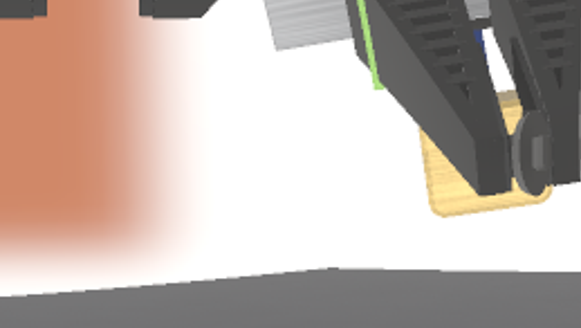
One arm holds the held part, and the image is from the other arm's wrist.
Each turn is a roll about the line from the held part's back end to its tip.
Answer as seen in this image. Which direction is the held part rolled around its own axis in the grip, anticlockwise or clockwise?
Clockwise
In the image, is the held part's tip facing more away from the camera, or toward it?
Toward
